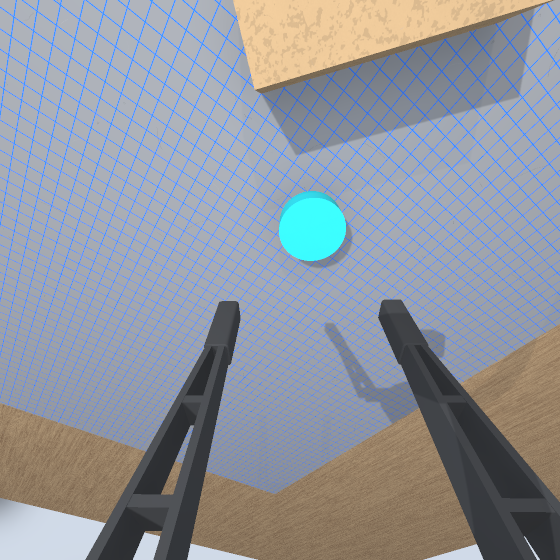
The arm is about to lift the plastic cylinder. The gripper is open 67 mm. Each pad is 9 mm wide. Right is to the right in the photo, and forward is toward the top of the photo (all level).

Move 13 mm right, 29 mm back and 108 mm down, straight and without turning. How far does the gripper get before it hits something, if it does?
All the way

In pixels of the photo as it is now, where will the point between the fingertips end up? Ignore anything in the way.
[313, 259]

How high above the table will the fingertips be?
32 mm

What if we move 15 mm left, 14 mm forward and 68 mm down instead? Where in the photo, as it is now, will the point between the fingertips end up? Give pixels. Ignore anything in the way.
[279, 228]

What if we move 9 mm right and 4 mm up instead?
[328, 315]
